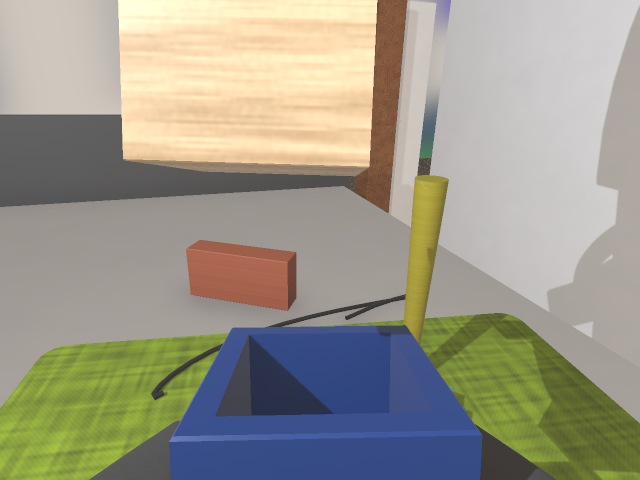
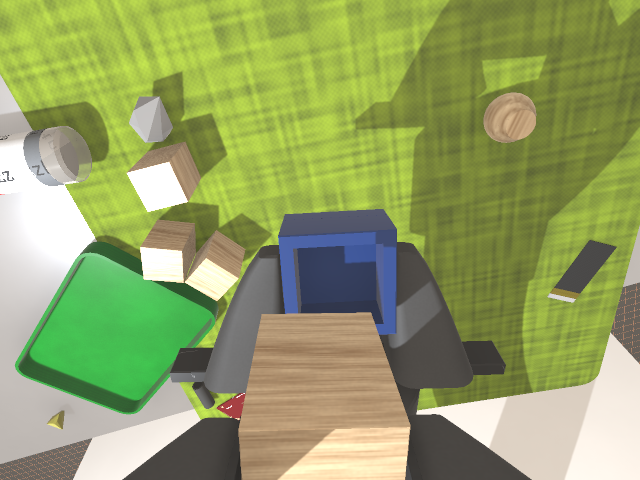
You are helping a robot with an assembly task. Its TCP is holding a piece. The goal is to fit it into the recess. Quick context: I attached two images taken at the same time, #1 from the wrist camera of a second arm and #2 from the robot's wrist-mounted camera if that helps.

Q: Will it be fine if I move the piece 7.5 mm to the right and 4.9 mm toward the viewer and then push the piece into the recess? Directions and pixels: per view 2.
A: Not yet. Swing the piece's tail end 2 deg to the left, pivoting on its leading end. Turn it 4 deg anticlockwise, as seen from its tail end. Then make that move, and guide it straight in.

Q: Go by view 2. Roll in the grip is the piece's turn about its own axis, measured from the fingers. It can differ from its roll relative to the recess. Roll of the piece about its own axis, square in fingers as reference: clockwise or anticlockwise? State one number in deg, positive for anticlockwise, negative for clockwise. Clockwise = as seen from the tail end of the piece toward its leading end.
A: -1
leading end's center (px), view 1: (266, 170)
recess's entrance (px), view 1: (322, 365)
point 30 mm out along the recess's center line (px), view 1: (321, 171)
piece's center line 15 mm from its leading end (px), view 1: (268, 52)
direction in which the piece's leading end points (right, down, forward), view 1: [-0.03, 0.99, 0.13]
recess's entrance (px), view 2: (339, 287)
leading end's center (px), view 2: (316, 360)
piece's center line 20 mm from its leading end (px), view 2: (320, 420)
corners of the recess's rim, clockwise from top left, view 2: (292, 248), (383, 243), (383, 323), (299, 328)
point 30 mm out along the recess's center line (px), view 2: (346, 340)
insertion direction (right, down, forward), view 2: [-0.01, -0.31, 0.95]
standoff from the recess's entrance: 30.0 mm
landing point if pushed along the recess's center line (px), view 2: (316, 302)
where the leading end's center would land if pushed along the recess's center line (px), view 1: (271, 381)

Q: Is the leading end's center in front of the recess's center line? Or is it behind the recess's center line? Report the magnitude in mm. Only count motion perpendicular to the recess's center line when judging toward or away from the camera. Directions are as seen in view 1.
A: in front, 4.7 mm

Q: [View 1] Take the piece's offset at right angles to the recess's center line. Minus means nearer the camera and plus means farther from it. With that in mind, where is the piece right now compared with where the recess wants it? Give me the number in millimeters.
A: -4.7 mm
